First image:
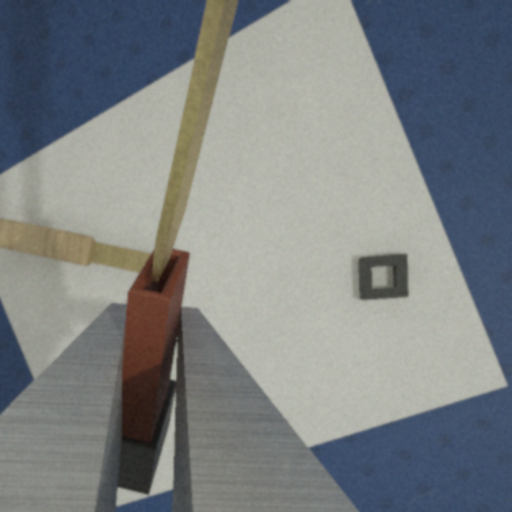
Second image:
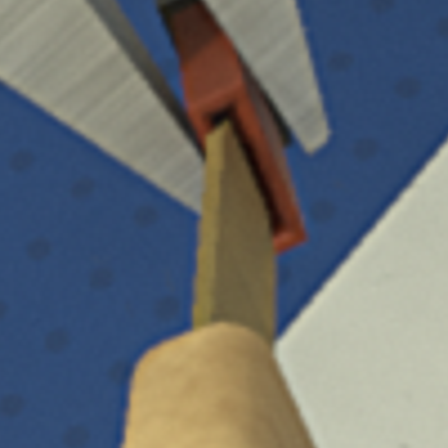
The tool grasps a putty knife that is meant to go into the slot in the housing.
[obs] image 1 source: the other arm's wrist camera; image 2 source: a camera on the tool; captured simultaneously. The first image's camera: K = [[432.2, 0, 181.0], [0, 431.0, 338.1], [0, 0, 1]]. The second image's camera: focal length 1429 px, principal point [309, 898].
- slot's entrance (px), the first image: [162, 268]
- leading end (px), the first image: [161, 268]
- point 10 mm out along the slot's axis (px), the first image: [168, 214]
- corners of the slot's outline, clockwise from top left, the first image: [163, 249], [179, 253], [161, 291], [141, 287]
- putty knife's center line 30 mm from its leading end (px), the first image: [207, 72]
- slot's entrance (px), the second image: [249, 177]
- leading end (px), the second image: [243, 166]
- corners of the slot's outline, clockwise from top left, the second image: [208, 117], [234, 104], [288, 233], [263, 245]
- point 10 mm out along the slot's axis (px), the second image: [257, 211]
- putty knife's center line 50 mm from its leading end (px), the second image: [234, 390]
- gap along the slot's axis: 0.9 mm
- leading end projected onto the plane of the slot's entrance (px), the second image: [242, 163]
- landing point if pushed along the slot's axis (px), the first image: [160, 273]

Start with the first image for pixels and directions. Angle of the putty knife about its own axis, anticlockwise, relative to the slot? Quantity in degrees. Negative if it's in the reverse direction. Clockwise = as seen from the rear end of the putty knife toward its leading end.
0

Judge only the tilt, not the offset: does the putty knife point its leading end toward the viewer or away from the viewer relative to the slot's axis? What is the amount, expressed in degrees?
away, 1°

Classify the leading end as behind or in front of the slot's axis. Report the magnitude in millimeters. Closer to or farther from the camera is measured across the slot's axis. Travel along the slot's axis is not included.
in front, 1.8 mm

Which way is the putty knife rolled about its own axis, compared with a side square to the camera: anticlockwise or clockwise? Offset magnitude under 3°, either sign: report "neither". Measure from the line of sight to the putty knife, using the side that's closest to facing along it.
clockwise

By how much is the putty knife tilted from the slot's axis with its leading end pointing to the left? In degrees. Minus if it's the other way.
6

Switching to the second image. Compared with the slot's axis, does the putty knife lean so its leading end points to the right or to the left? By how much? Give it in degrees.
right, 6°

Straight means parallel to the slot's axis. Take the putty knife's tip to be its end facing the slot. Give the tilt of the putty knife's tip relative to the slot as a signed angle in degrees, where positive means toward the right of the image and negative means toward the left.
+6°
